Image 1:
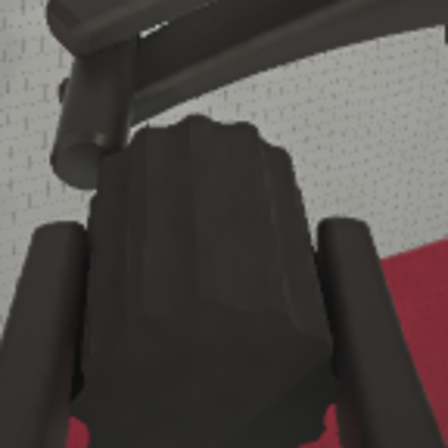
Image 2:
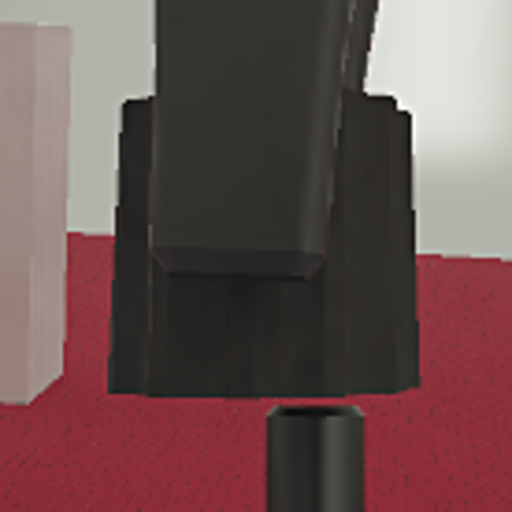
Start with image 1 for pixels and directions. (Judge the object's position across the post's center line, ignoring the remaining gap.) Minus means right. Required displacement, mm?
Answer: 12.8 mm
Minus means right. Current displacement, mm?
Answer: -12.8 mm
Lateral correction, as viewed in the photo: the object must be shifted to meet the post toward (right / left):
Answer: Left
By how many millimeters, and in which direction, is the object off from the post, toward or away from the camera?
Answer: 2.0 mm away from the camera
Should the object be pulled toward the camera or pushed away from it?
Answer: pulled
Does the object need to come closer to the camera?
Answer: Yes.
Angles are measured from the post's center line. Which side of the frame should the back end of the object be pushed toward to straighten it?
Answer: Left
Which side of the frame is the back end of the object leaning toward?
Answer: Right
